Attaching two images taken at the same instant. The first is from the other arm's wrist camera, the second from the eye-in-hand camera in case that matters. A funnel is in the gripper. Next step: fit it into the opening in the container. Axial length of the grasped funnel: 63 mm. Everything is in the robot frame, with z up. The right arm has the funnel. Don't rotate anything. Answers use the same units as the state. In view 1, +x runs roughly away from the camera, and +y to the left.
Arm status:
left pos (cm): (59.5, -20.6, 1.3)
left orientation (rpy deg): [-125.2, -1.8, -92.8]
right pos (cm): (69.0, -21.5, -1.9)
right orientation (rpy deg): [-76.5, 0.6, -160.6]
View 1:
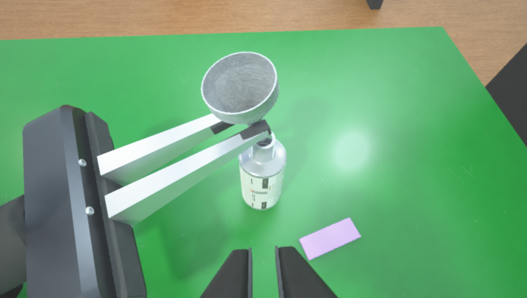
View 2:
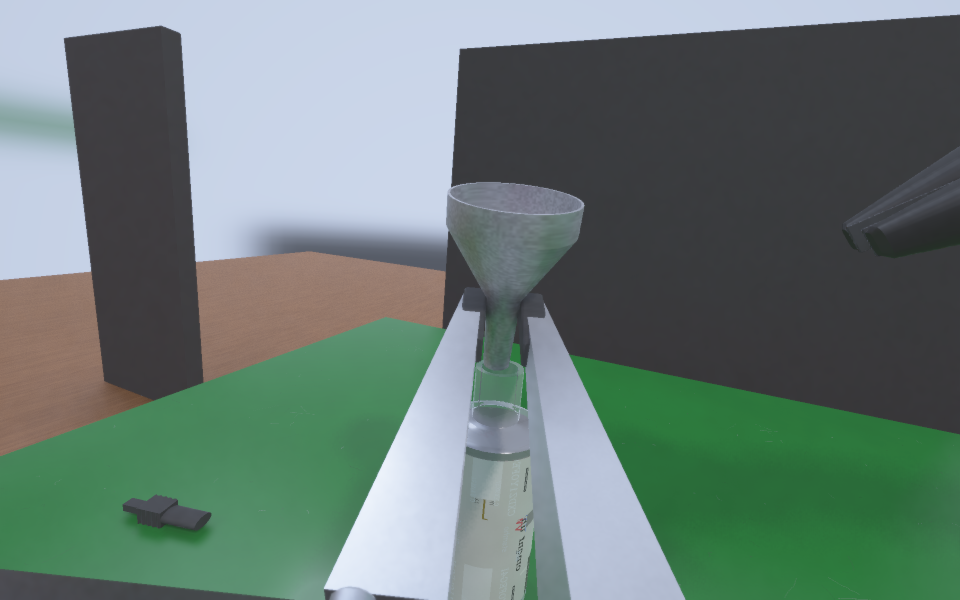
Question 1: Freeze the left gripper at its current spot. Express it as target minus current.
(0.0, 0.0, 0.0)

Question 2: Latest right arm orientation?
[-76.5, 0.6, -160.6]

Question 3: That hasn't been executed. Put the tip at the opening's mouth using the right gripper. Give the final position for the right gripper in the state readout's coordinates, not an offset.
(68.9, -21.7, -2.1)
